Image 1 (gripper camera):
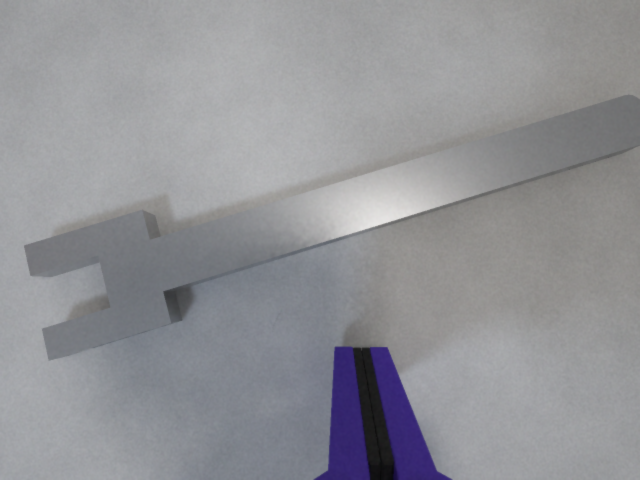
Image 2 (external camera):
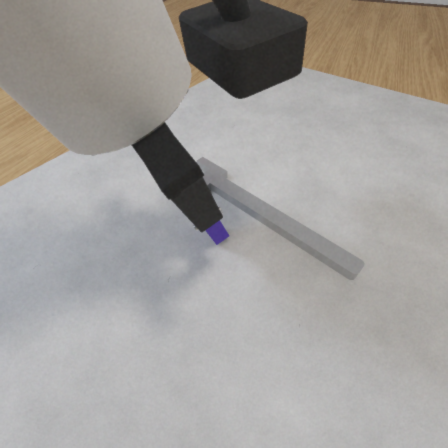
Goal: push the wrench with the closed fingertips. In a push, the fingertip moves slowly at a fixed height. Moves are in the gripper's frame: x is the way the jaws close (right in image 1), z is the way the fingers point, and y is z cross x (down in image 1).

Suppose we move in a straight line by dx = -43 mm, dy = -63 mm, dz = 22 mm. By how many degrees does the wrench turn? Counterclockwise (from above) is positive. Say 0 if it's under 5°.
-22
